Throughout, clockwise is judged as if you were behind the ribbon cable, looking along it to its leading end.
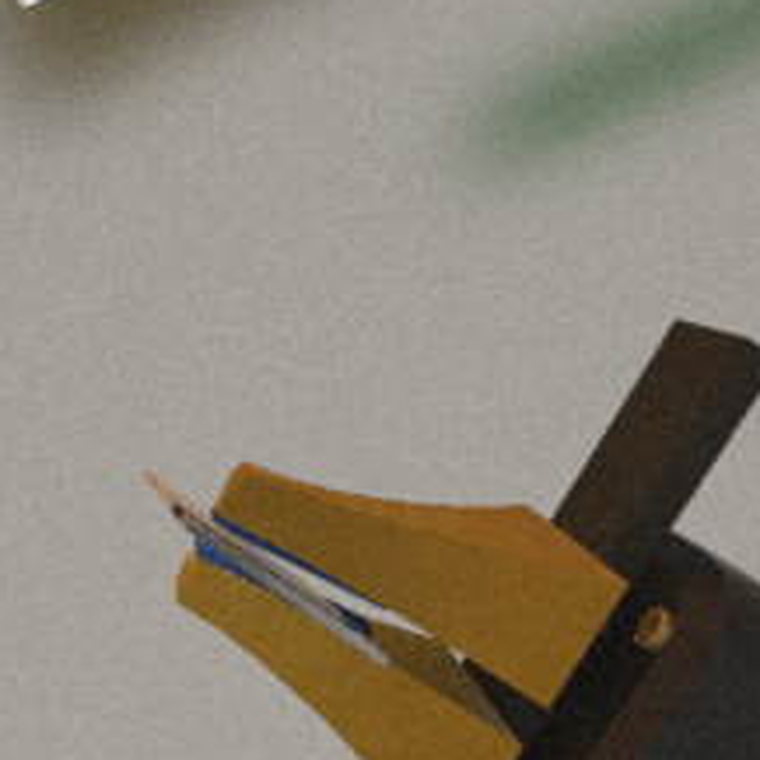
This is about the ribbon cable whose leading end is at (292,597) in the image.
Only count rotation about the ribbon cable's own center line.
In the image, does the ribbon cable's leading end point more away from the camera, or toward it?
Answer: toward
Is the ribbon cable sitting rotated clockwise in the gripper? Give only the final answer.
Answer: no
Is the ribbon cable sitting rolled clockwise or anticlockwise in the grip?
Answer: anticlockwise
